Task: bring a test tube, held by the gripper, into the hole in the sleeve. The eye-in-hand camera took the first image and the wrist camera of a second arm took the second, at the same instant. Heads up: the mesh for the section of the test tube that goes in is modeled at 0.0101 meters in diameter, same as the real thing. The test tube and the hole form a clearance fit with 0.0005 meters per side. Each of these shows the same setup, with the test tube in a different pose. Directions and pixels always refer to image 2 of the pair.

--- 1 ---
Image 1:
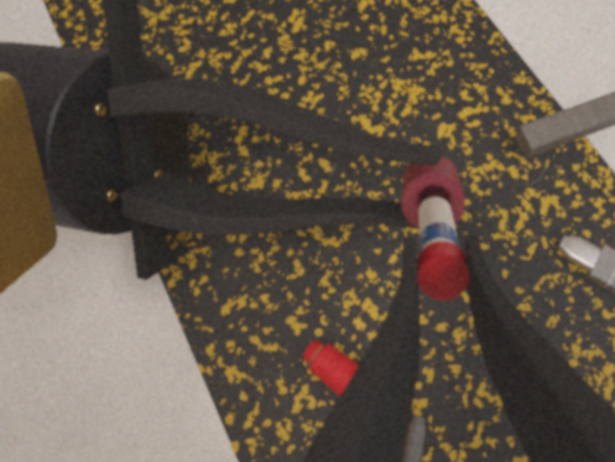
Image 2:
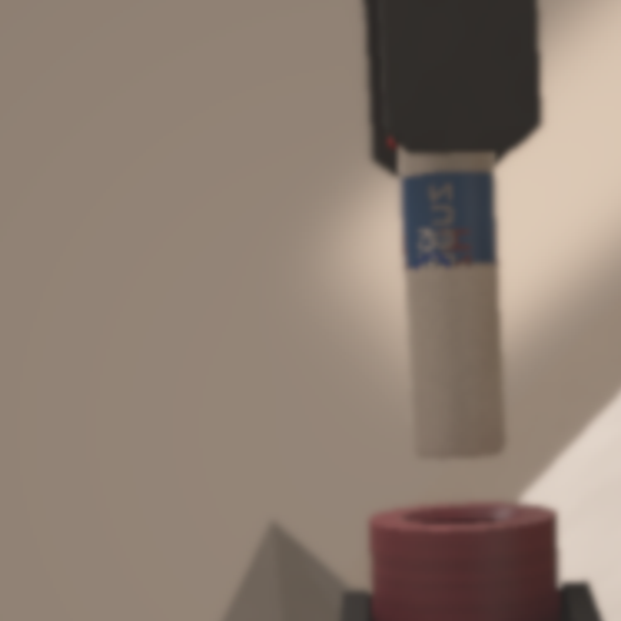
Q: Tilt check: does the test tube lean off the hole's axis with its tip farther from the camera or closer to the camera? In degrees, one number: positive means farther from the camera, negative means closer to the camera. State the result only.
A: 0
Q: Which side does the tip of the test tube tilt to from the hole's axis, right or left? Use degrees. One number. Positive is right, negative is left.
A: 0
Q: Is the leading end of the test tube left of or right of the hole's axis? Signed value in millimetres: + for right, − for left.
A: 0
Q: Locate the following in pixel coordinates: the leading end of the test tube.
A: x=459, y=454
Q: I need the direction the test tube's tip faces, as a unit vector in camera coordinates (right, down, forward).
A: [0.05, 1.00, 0.07]
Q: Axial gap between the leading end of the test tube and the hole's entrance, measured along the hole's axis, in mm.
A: 7 mm

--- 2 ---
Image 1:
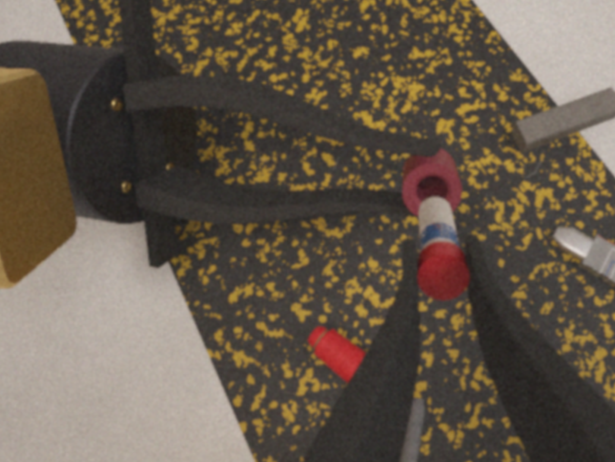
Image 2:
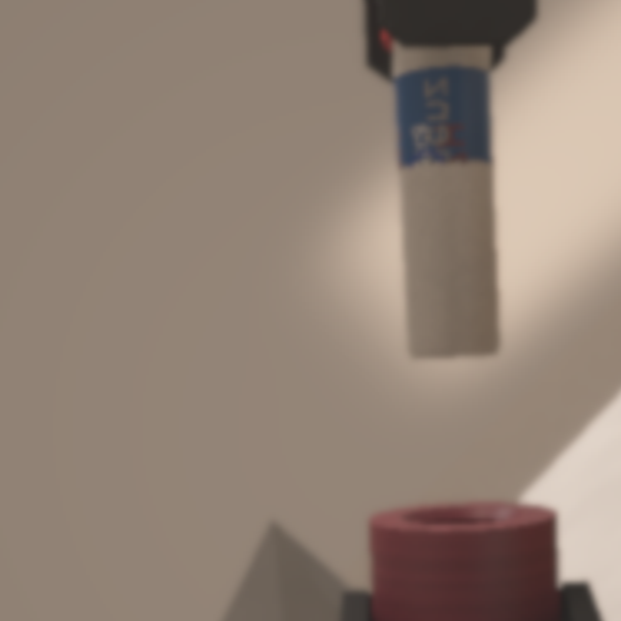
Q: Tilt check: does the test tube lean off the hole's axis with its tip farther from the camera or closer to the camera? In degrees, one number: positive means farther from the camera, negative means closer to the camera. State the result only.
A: 0
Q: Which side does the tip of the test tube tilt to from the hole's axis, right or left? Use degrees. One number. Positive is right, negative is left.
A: 0
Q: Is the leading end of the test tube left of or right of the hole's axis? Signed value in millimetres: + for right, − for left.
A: 0
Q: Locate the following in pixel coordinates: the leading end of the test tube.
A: x=454, y=357
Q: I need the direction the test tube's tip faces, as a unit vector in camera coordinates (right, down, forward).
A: [0.05, 1.00, 0.07]
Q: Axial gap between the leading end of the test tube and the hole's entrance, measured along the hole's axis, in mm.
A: 17 mm

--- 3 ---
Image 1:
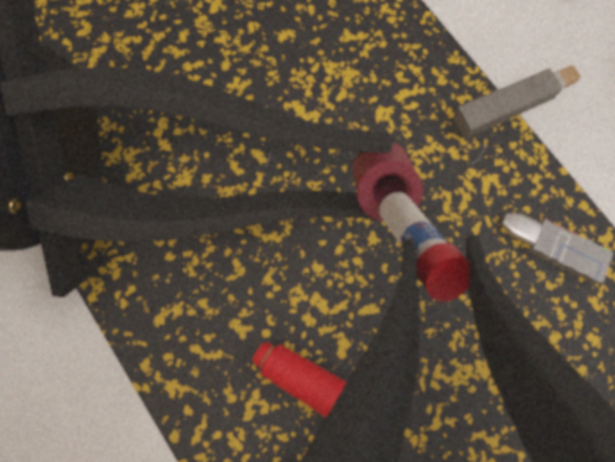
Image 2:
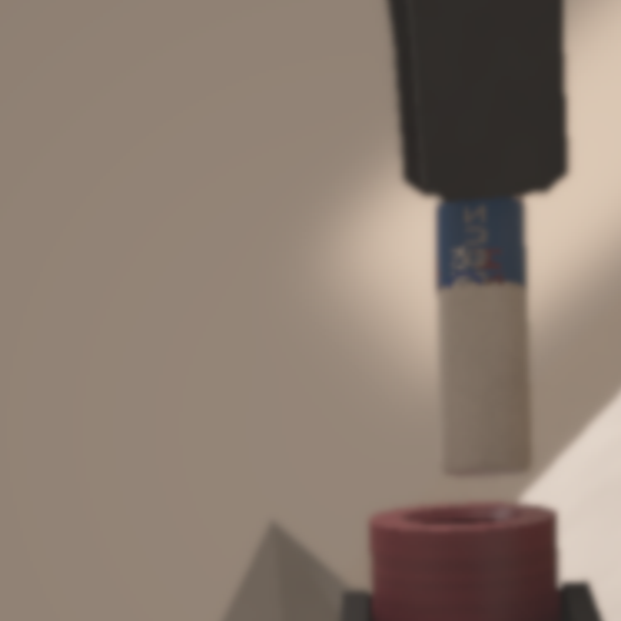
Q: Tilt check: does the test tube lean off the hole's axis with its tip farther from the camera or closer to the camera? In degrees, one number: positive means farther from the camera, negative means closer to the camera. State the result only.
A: -11
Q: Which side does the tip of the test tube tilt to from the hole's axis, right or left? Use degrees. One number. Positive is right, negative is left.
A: -1
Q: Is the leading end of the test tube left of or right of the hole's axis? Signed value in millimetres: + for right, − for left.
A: +3
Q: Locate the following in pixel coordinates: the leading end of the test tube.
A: x=486, y=473
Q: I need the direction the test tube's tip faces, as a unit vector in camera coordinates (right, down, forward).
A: [0.01, 0.99, -0.11]
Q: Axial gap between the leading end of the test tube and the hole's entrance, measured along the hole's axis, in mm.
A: 4 mm

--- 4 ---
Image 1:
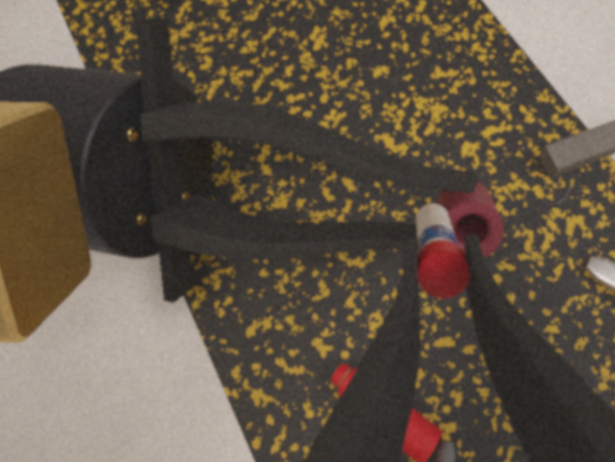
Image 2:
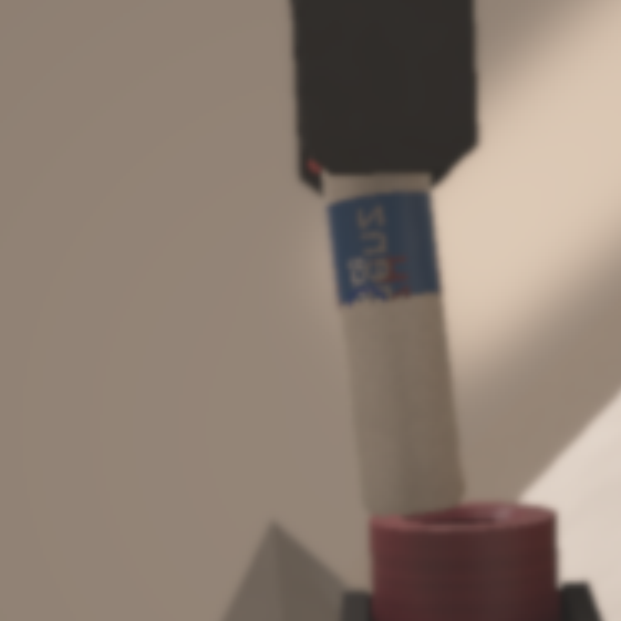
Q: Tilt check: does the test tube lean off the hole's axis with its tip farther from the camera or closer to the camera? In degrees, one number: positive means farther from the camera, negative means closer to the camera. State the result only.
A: -1
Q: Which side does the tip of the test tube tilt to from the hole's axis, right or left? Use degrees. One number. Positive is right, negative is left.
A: +4
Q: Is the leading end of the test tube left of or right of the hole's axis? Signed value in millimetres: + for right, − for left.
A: -5
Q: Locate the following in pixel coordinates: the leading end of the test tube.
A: x=414, y=507
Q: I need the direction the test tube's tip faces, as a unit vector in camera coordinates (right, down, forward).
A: [0.12, 0.99, 0.05]
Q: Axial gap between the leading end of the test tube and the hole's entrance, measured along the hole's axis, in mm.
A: 3 mm
